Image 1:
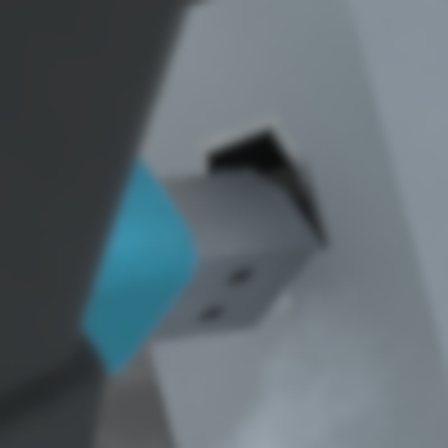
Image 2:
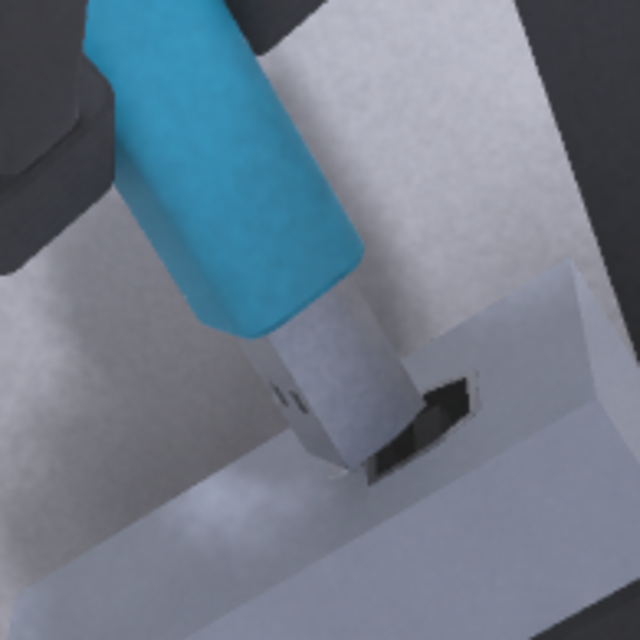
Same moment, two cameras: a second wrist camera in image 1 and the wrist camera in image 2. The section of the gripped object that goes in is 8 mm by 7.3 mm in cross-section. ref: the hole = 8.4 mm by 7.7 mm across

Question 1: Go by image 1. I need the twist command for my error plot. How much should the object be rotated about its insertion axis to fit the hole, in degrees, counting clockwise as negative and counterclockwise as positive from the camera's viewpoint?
-27°
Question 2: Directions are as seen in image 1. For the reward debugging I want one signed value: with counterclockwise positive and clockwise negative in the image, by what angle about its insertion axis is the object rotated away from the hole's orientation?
27°
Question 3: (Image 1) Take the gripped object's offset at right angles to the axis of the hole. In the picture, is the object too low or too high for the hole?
It's too low in the picture.
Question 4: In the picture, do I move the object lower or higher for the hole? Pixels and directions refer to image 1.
Move it higher in the picture.
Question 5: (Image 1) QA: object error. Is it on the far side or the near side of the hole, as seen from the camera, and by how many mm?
Near side, 1.5 mm
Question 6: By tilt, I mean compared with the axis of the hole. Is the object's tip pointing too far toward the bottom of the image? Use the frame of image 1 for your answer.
Yes
